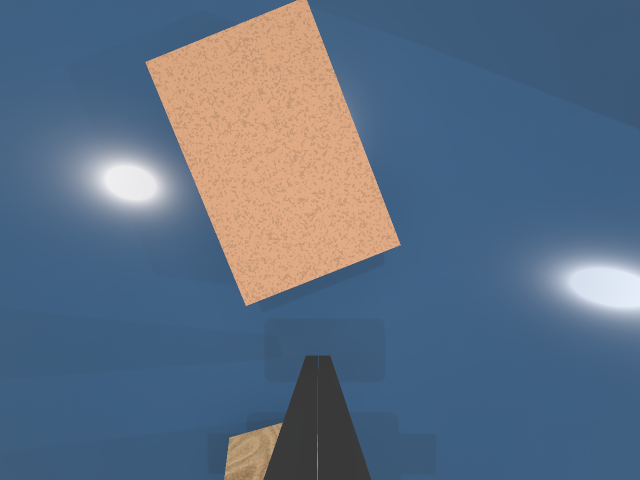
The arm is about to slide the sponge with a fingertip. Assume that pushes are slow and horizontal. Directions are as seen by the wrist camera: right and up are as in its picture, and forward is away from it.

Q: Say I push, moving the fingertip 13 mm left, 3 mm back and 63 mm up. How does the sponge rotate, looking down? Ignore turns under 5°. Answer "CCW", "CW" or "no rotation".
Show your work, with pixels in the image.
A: The push goes from (318, 365) to (291, 234).
In the image, it goes mostly up.
The center of mass is at (280, 164).
The push's line passes through the center of mass.
Pushing up, through the center of mass, slides it with almost no turn.
Answer: no rotation
